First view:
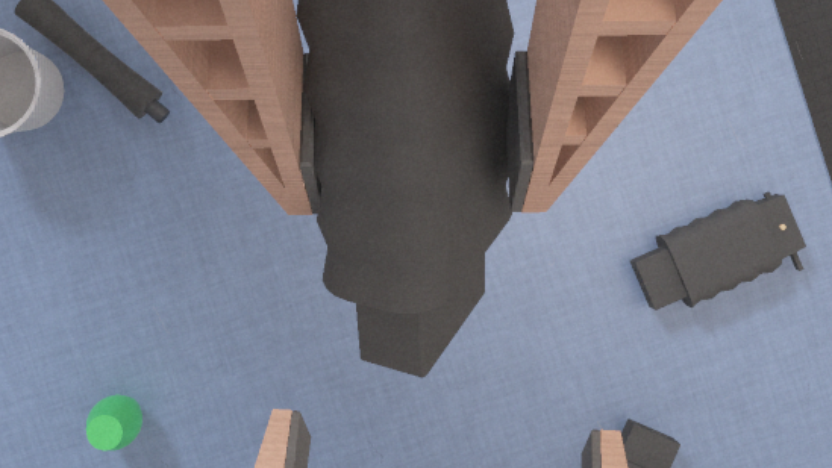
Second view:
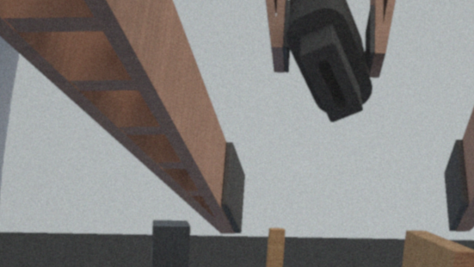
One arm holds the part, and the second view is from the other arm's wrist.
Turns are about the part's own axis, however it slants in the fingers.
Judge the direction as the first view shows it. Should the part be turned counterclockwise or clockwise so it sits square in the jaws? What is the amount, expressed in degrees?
26 degrees counterclockwise
